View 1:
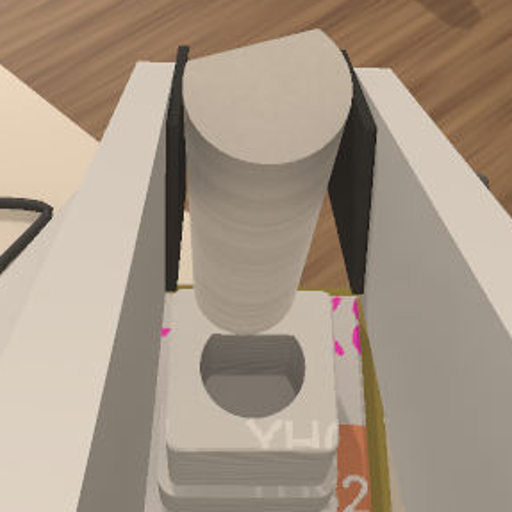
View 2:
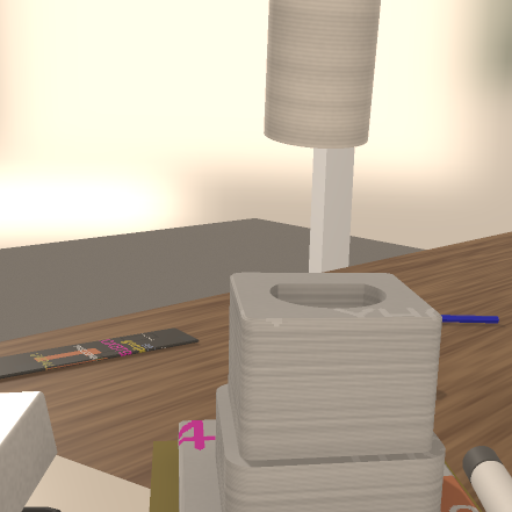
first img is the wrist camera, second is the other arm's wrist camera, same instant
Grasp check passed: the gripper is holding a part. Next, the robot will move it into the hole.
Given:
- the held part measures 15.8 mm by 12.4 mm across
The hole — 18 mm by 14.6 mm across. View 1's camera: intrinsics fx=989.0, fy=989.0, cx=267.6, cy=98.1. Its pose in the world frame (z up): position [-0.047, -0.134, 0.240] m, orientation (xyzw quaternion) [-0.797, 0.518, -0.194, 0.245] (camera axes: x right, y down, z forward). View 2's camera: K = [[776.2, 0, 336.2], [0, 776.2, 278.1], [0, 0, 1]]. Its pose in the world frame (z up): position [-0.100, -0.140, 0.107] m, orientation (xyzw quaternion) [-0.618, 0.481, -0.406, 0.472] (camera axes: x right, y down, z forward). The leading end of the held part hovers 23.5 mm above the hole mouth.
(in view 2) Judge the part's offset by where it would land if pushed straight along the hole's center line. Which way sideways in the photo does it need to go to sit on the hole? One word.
right

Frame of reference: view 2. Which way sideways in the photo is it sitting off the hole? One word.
left

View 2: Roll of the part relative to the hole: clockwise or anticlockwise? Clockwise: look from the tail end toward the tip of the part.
anticlockwise

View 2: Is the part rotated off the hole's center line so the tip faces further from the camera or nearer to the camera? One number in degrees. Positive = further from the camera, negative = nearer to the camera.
10

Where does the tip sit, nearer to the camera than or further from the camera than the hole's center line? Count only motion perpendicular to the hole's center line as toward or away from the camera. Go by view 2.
further

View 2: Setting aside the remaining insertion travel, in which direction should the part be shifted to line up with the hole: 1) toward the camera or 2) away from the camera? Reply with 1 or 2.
1
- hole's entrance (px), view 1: [252, 365]
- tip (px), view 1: [245, 283]
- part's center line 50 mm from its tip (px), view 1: [259, 155]
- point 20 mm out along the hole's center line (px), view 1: [258, 316]
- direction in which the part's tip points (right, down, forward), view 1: [-0.05, 0.44, 0.90]
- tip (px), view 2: [316, 135]
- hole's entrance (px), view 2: [328, 292]
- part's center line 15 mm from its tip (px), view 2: [322, 32]
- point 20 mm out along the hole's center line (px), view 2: [334, 161]
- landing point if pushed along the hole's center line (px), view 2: [309, 286]
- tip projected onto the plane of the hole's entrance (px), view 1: [239, 343]
